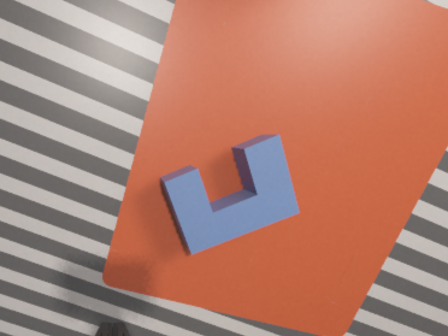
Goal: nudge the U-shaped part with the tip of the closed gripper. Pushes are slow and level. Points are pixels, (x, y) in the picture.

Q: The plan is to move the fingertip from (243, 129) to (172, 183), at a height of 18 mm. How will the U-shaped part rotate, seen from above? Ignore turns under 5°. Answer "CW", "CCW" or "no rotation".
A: CCW
